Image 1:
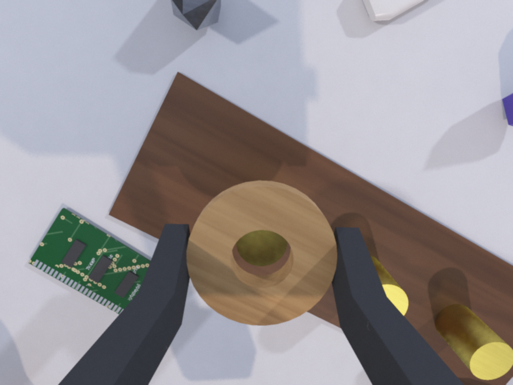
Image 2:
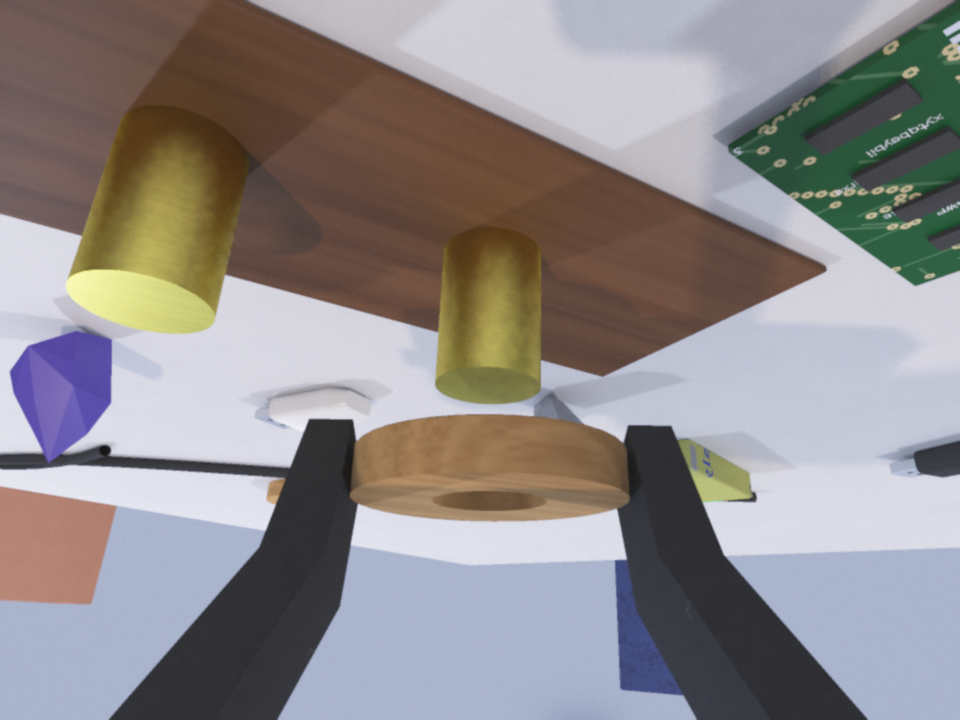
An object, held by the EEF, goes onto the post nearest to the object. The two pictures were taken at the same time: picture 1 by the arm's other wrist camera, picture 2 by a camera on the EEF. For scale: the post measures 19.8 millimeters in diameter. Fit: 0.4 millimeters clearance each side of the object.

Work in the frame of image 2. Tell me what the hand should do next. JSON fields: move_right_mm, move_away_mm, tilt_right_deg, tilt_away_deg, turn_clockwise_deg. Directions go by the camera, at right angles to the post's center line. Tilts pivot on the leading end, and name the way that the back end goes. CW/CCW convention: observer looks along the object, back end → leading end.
{"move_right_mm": -0.8, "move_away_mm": -2.9, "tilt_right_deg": -1, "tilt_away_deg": -1, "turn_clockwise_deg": 0}
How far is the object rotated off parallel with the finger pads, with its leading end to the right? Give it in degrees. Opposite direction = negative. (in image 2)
0
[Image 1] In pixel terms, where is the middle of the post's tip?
(261, 242)
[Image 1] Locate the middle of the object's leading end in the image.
(261, 248)
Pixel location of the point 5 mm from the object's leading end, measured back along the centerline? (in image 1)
(261, 254)
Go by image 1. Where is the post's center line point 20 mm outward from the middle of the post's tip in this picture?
(264, 267)
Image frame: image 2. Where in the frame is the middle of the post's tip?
(487, 386)
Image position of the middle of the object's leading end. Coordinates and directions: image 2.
(489, 453)
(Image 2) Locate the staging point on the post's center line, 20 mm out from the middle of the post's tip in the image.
(483, 494)
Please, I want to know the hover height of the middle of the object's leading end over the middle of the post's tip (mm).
12 mm
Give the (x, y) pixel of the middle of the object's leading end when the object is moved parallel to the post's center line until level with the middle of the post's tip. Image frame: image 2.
(491, 392)
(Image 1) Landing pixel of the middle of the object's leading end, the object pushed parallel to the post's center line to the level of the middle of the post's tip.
(259, 235)
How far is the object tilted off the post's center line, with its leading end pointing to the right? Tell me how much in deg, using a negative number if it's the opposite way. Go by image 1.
1
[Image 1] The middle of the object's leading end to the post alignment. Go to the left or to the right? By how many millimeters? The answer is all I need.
0 mm
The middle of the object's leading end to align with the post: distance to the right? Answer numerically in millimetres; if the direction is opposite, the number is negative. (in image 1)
0
